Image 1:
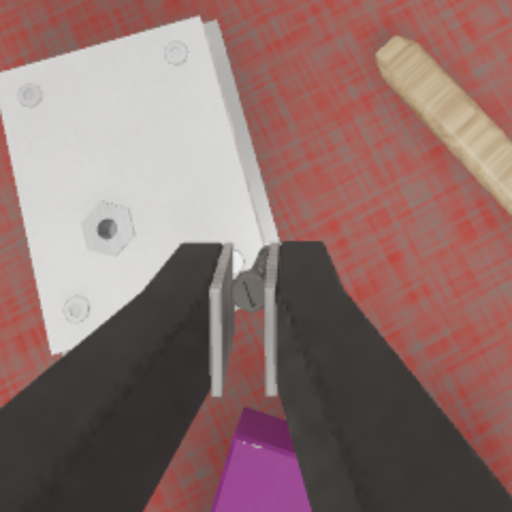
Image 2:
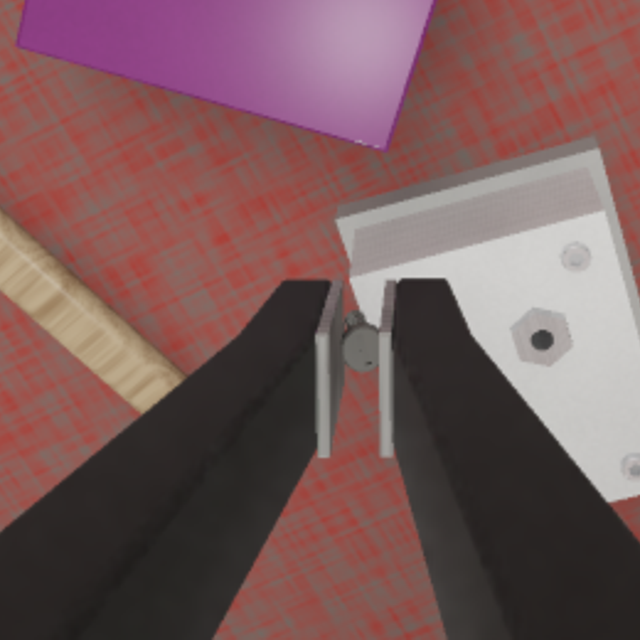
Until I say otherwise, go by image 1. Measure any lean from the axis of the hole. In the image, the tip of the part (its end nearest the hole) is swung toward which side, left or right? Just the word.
right
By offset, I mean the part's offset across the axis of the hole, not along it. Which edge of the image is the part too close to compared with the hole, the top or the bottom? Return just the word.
bottom
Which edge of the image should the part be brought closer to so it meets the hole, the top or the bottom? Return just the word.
top
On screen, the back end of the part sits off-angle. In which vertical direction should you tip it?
Up
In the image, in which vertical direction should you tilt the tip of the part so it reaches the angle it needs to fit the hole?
Down
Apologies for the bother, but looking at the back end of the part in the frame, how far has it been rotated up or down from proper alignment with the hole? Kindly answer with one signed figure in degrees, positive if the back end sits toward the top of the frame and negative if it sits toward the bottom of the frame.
-20°
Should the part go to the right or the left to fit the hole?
It should go to the left.
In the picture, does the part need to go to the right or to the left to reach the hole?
It needs to go to the left.
